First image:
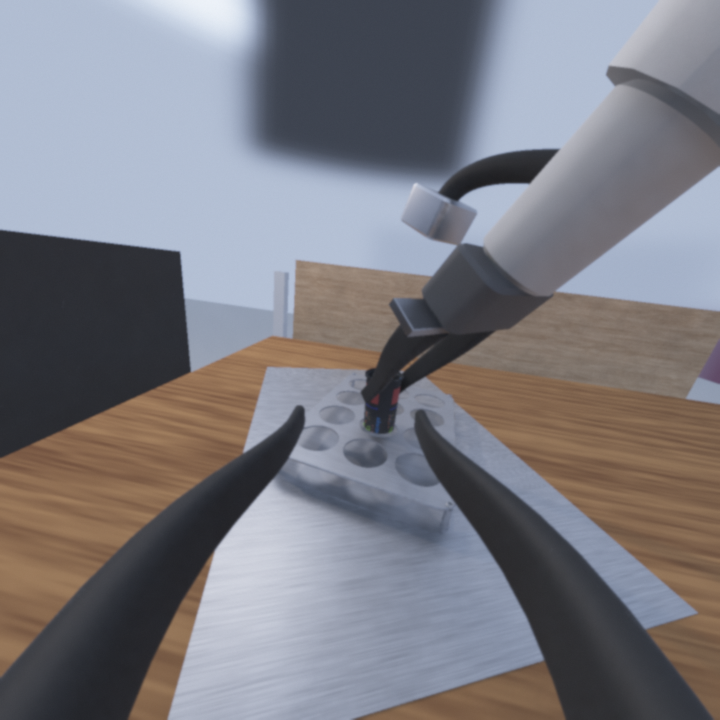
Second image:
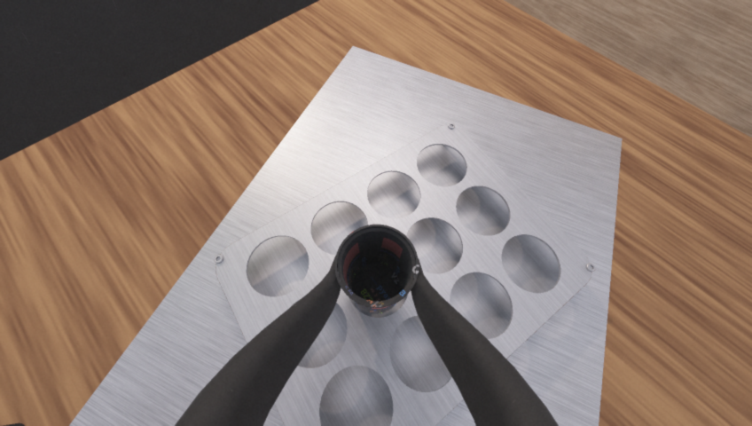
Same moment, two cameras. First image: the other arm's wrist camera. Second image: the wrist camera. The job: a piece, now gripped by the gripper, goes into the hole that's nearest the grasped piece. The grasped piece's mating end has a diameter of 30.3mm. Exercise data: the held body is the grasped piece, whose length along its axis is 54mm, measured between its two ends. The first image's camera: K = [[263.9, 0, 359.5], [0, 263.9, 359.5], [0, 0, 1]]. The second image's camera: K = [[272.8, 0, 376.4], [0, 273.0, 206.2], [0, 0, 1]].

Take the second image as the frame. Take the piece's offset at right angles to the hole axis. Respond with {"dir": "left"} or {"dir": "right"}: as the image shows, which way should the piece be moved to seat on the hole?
{"dir": "right"}

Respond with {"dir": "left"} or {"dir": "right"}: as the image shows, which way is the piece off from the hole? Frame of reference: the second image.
{"dir": "left"}

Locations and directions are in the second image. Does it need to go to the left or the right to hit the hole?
right

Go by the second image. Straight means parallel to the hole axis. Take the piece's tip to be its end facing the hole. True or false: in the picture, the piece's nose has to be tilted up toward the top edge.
True

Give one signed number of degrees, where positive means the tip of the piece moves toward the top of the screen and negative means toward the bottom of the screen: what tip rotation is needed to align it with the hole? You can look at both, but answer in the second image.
2

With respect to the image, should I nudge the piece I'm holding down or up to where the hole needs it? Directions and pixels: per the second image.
up

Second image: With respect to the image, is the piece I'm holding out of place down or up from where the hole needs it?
down

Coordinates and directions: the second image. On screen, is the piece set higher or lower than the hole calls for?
lower

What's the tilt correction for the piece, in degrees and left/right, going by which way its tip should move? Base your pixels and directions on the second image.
2° left

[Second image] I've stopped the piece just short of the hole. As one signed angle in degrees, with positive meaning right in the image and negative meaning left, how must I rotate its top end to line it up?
2°

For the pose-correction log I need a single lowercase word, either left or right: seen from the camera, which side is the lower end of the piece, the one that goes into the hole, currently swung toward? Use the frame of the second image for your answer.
right
